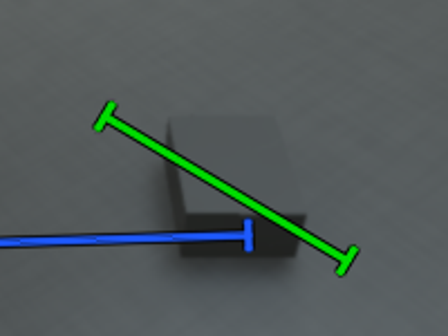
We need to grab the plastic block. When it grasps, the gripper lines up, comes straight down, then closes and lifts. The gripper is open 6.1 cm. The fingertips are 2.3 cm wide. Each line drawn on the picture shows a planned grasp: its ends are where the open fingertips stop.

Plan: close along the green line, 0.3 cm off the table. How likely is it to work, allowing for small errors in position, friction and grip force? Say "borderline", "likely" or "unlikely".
likely
